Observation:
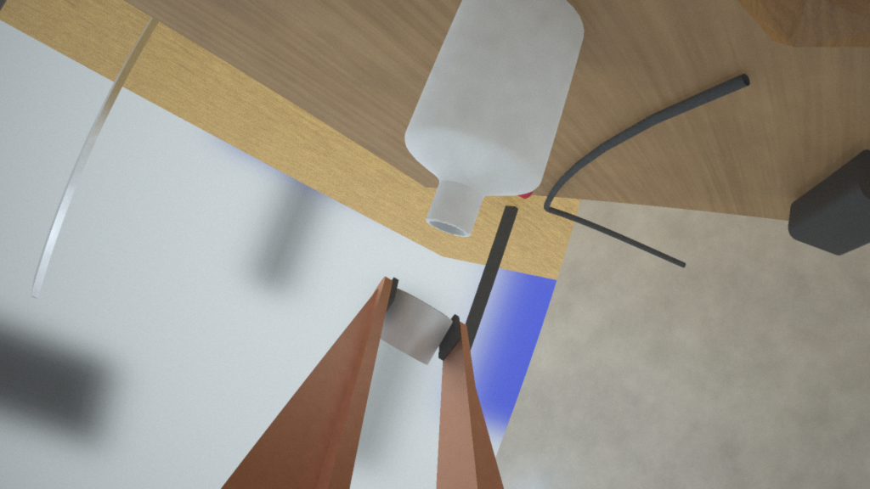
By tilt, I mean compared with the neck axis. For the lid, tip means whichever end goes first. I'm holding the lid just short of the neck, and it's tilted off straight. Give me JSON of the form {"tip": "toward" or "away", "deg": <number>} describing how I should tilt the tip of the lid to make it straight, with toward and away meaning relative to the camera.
{"tip": "toward", "deg": 2}

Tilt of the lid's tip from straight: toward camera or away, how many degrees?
Away, 2°

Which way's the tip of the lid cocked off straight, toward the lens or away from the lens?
Away

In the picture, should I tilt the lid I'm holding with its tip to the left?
Yes

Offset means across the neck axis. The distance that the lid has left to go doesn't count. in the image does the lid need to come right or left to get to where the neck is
left

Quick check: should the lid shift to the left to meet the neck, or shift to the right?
It should shift to the left.

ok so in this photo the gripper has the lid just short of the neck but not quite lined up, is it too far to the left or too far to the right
too far to the right

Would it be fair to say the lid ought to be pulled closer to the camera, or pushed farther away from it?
pushed

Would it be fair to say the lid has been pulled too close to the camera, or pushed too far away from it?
pulled
